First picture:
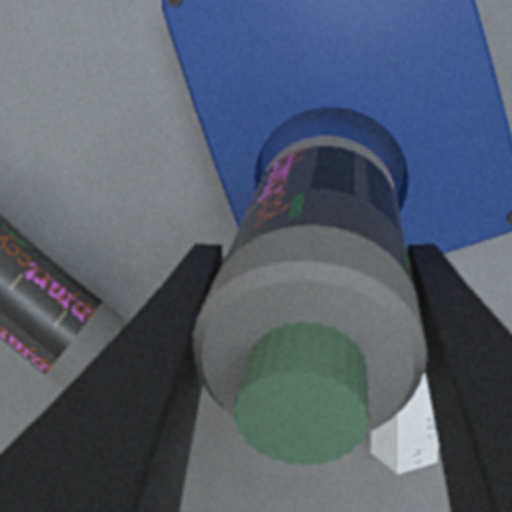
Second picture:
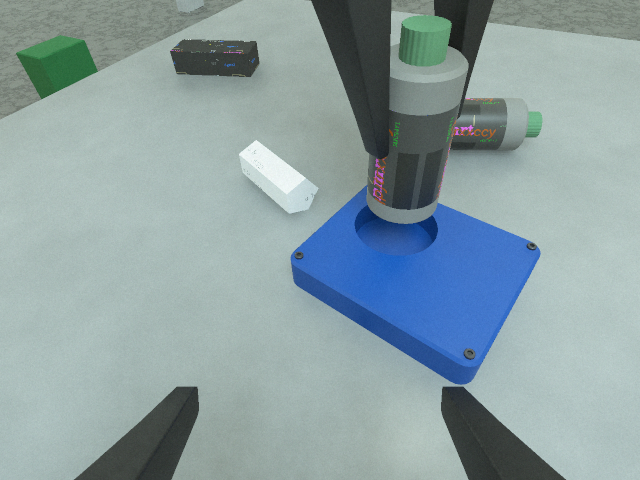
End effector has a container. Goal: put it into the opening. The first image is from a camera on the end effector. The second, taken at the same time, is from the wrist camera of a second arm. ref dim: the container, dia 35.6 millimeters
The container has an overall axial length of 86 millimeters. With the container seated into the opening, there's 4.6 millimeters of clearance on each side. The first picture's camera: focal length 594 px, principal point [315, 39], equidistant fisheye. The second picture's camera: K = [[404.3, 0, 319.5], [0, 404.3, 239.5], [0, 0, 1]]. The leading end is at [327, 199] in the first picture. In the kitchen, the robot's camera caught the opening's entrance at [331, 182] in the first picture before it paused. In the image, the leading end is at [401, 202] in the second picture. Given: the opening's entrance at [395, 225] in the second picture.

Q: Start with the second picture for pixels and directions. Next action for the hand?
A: It's lined up and straight, so slide it straight in.
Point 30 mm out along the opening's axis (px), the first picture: [327, 222]
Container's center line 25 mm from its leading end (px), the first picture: [322, 238]
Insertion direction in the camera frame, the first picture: [0.06, -0.10, 0.99]
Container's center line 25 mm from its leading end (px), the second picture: [406, 162]
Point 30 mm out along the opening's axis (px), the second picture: [401, 181]
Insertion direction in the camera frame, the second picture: [0.04, 0.70, 0.72]
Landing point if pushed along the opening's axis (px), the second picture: [397, 225]
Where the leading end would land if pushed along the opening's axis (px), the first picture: [329, 178]
